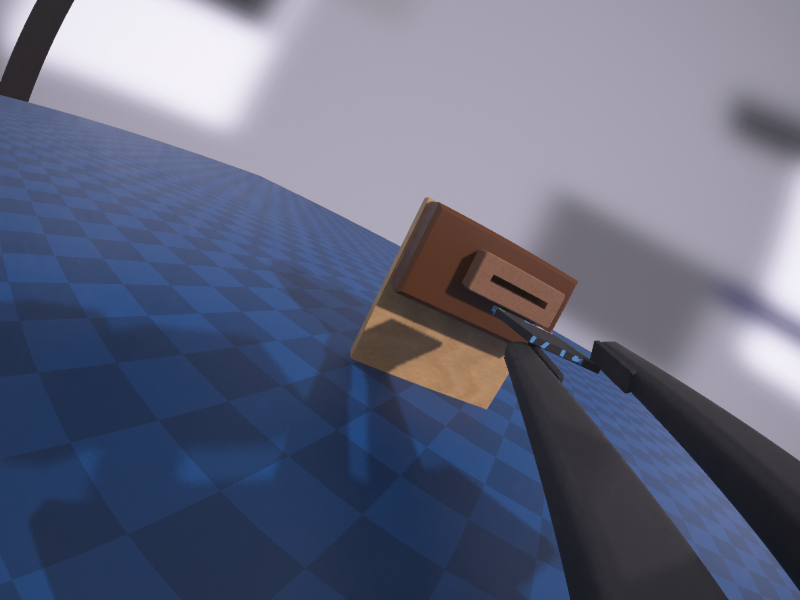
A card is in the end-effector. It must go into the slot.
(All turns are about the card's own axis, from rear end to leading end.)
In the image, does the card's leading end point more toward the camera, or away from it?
away
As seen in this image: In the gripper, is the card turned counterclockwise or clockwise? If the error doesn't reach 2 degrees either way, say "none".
clockwise
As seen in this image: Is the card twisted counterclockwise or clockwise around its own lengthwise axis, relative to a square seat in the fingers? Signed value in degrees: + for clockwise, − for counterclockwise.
23
